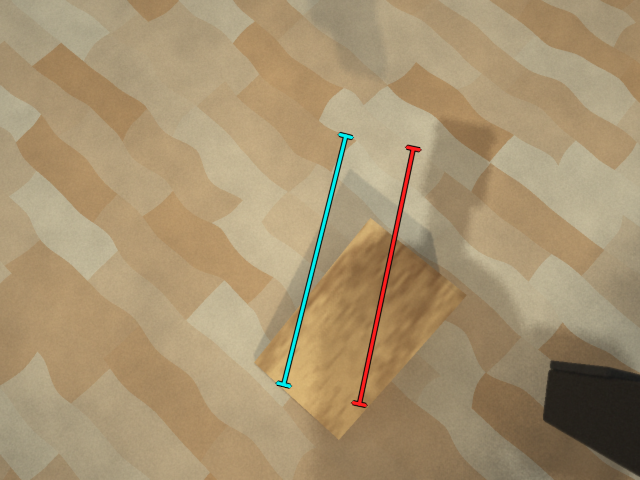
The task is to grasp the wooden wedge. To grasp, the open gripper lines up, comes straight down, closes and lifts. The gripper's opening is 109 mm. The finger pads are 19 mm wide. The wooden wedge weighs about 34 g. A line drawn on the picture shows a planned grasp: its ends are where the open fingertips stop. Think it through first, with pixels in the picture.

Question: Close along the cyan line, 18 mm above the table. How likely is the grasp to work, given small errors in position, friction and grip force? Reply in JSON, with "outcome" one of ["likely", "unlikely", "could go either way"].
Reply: Open fingertips: (283, 384) and (345, 136)
Way in: clear.
The fingers overlap it by 4 mm from their tips.
They meet a corner or a slope.
That's too steep for friction to hold.
Answer: {"outcome": "unlikely"}
